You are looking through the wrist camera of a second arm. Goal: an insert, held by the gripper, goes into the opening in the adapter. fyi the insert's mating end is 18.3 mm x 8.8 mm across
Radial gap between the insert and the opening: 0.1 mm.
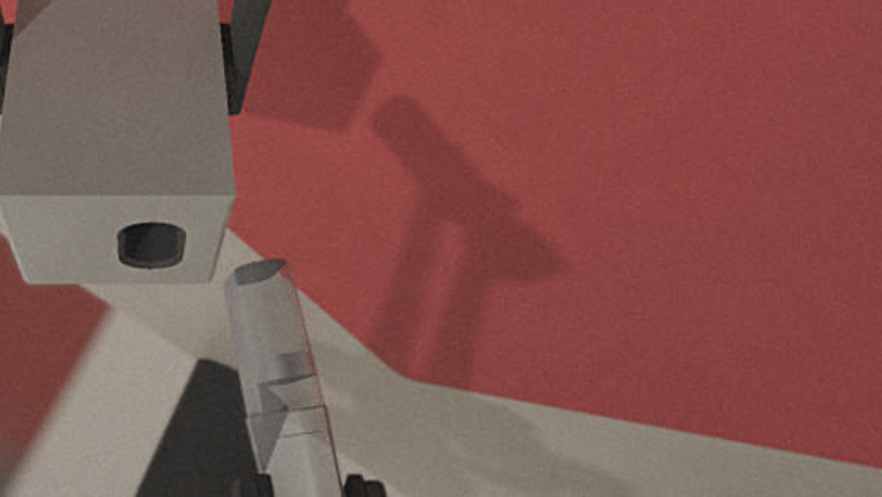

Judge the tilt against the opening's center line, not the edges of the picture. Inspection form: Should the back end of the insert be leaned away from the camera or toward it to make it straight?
The back end should be leaned 7.5° toward the camera.

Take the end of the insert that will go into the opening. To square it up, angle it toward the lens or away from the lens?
Away from the lens

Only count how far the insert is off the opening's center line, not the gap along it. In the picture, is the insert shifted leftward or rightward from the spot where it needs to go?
It's shifted rightward.

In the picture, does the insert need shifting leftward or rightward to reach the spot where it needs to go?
It needs shifting leftward.

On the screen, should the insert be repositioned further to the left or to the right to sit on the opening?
It should be repositioned further to the left.

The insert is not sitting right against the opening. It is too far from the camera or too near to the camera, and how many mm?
Too far from the camera, by 2.1 mm.

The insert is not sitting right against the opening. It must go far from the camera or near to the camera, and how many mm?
Near to the camera, by 2.1 mm.

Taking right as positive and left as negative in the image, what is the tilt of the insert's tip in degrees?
-7.1°

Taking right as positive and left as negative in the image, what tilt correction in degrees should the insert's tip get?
7.1°
